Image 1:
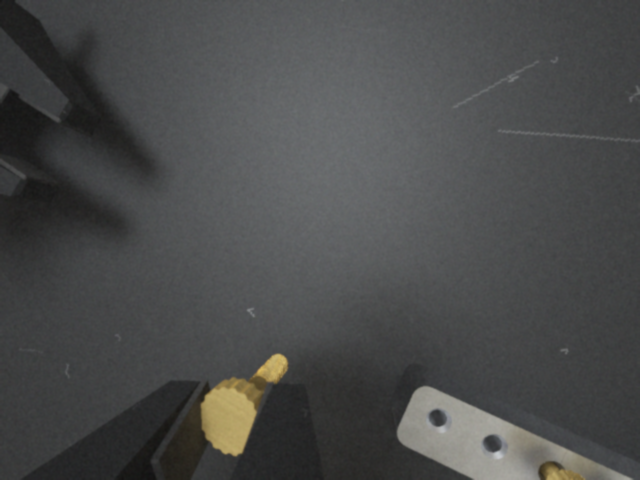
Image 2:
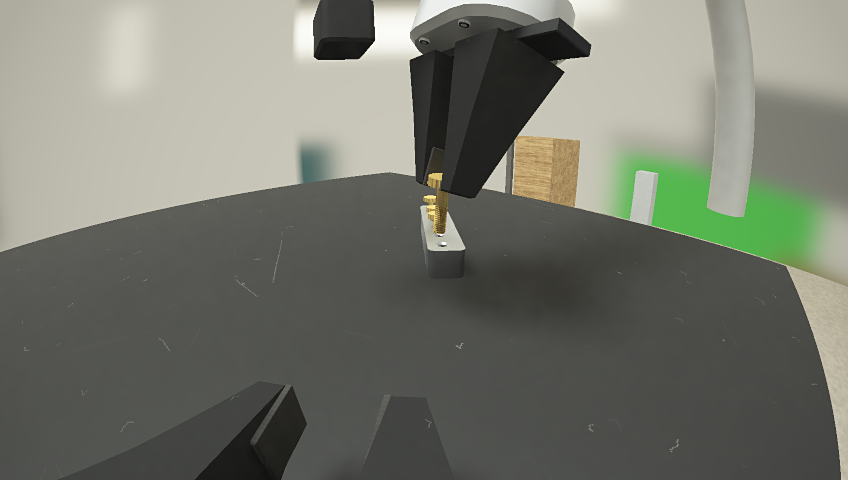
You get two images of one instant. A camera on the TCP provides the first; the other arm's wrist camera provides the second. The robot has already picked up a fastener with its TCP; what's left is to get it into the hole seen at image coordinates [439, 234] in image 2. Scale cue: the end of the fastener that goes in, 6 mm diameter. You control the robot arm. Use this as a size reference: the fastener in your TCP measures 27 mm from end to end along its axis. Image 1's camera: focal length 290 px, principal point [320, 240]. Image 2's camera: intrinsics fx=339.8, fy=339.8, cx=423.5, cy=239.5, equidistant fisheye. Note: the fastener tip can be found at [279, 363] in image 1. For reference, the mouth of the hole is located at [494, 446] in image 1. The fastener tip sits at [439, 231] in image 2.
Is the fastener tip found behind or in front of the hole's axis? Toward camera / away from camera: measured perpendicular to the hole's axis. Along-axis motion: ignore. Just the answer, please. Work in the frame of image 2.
in front
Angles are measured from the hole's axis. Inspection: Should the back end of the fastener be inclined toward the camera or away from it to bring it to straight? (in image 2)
The back end should be inclined 6° away from the camera.
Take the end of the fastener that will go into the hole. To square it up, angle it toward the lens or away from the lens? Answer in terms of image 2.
Toward the lens
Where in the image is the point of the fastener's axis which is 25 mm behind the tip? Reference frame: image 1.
[233, 415]
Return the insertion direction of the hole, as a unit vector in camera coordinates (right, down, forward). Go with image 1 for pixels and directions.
[0.12, -0.02, 0.99]
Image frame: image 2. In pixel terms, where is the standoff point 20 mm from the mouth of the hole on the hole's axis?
[439, 208]
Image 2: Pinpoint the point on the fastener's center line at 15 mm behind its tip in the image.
[441, 201]
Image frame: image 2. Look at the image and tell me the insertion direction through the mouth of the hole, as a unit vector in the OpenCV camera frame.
[0.00, 0.95, 0.32]
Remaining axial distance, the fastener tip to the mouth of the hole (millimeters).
28.1 mm
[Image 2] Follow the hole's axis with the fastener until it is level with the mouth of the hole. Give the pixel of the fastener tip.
[438, 285]
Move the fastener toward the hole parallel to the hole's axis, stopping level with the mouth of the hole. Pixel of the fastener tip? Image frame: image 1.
[298, 331]
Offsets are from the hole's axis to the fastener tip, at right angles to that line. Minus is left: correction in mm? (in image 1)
61.7 mm
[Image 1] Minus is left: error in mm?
-61.7 mm
